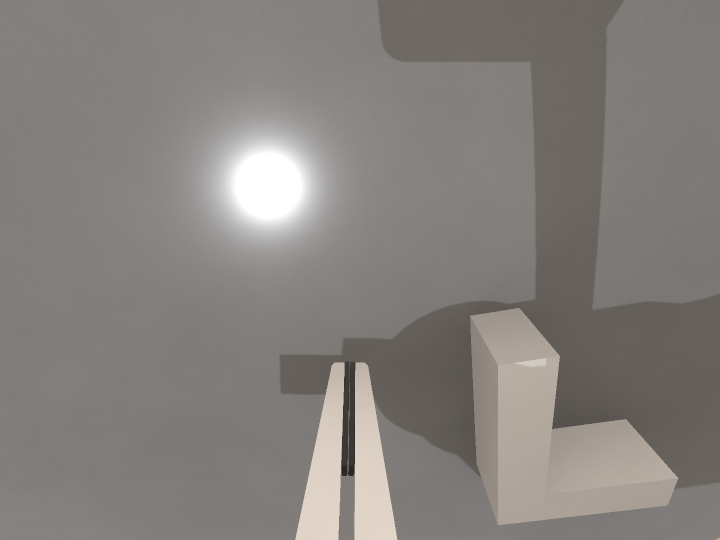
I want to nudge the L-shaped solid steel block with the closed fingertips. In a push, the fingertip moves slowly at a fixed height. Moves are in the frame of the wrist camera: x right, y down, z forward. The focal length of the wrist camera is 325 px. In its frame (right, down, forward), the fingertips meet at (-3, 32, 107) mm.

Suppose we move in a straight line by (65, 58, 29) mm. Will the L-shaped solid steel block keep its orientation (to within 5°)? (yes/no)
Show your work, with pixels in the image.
The push goes from (349, 367) to (506, 485).
In the image, it goes mostly right.
The center of mass is at (537, 440). Projected to the push's height, it's at (533, 433).
The push's line passes below the center of mass.
Pushing right, below the center of mass, turns it counterclockwise.
Answer: no
